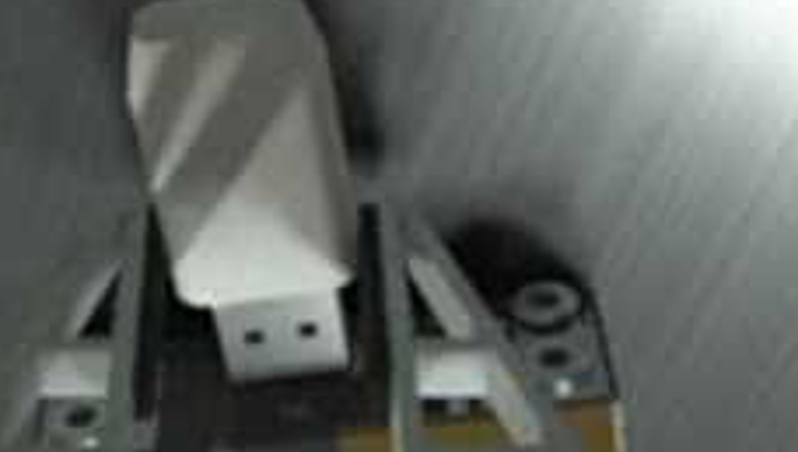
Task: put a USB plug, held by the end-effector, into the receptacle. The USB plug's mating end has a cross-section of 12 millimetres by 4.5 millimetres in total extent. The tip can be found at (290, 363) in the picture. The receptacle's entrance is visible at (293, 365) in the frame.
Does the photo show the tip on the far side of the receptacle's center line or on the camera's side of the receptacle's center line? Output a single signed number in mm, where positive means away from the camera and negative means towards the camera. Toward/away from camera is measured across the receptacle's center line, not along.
-1
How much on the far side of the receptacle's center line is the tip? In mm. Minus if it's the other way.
-1
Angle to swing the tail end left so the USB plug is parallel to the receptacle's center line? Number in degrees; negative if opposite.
0
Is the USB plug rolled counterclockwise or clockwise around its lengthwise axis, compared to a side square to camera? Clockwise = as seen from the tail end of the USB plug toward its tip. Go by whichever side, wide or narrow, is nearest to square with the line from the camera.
clockwise
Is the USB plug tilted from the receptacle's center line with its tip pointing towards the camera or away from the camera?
away
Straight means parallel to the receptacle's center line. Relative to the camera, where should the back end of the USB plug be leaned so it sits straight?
Away from the camera
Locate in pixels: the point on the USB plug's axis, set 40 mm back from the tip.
(215, 19)
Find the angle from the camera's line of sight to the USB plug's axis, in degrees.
50°
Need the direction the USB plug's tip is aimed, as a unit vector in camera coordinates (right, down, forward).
[0.17, 0.80, 0.57]
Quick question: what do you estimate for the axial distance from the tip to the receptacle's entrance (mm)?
1 mm
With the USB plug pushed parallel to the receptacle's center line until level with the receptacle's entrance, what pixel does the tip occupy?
(292, 373)
